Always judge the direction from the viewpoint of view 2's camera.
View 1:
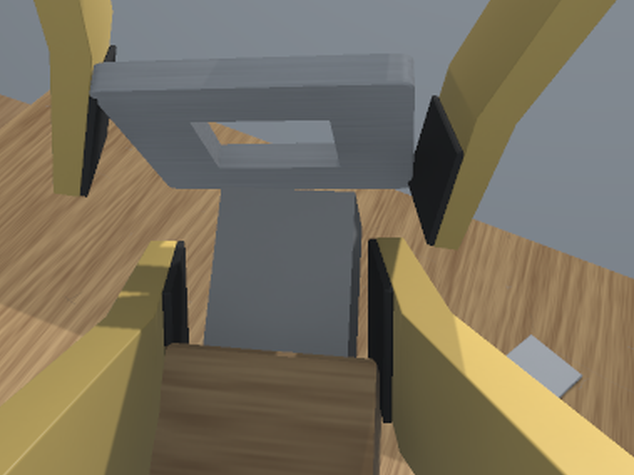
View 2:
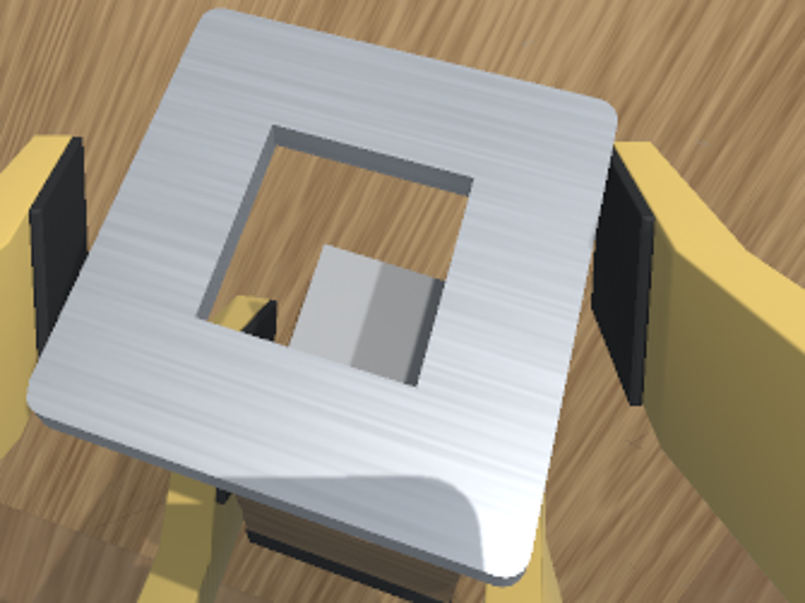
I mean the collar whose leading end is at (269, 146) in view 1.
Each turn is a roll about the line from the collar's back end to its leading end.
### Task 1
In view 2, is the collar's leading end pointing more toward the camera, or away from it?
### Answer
away
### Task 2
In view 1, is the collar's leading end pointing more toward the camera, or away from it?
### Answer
toward
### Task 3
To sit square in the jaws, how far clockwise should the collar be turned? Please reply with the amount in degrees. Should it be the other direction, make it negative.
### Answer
-18
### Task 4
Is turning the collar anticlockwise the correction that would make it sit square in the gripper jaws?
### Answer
yes
